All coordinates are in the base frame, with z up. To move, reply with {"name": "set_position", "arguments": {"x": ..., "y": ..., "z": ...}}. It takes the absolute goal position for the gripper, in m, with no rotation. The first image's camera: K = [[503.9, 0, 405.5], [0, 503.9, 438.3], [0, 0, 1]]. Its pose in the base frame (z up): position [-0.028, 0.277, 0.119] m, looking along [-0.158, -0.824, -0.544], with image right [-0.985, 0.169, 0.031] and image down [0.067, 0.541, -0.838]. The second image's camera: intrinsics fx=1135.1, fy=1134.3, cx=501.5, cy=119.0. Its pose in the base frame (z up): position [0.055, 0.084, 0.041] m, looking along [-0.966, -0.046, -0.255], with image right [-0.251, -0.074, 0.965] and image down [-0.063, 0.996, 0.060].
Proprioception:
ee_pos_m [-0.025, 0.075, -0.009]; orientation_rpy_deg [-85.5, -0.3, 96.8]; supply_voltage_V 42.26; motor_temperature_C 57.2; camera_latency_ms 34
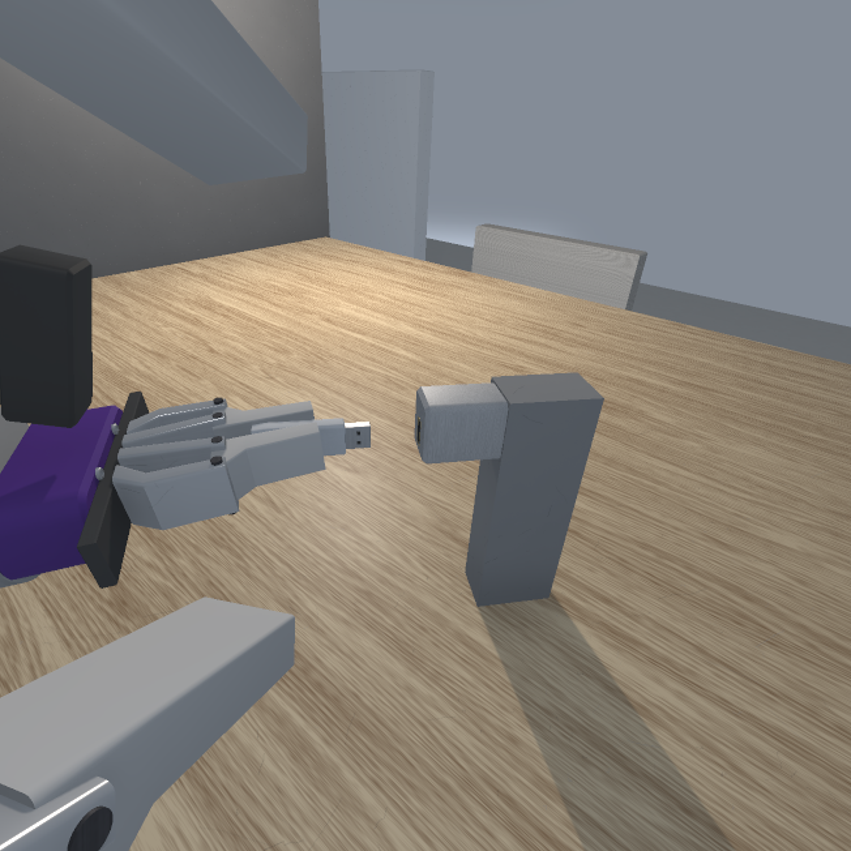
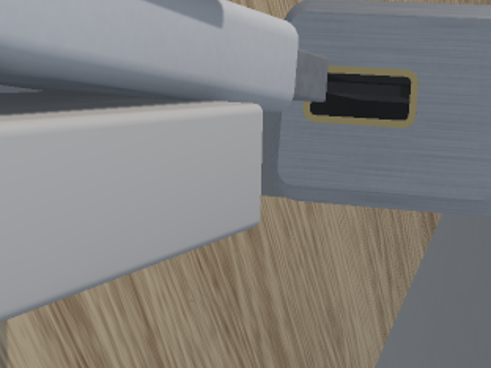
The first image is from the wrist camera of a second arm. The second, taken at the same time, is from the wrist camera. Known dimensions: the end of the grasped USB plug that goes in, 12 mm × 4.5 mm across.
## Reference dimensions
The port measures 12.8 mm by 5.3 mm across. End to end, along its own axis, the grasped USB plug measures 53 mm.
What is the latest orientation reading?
[-85.5, -0.3, 96.8]
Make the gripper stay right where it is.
{"name": "set_position", "arguments": {"x": -0.025, "y": 0.075, "z": -0.009}}
